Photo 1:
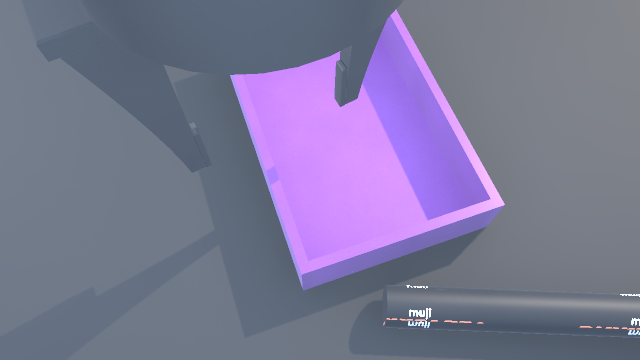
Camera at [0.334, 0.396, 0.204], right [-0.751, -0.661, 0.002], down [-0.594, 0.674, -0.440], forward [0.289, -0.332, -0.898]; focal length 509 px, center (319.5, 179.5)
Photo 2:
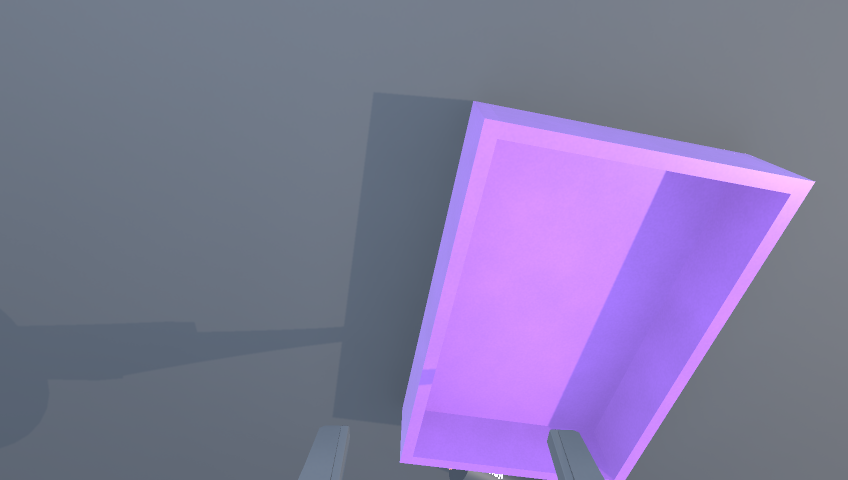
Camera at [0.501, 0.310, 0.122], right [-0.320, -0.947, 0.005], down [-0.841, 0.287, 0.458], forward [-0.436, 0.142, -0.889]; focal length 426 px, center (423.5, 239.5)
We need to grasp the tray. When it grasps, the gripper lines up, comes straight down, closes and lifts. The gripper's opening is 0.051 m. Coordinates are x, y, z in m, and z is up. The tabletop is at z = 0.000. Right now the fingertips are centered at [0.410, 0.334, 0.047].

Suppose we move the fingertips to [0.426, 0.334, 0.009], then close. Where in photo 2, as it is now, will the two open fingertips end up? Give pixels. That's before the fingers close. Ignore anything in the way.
[347, 295] and [506, 299]

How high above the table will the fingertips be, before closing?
0.009 m

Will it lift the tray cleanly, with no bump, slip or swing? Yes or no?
Yes

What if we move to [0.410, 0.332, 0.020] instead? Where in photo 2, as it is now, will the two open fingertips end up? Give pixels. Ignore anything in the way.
[369, 354] and [532, 358]

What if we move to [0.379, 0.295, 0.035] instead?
[515, 433] and [683, 436]

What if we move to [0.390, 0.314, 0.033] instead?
[443, 418] and [612, 421]

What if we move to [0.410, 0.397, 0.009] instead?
[202, 379] and [346, 382]
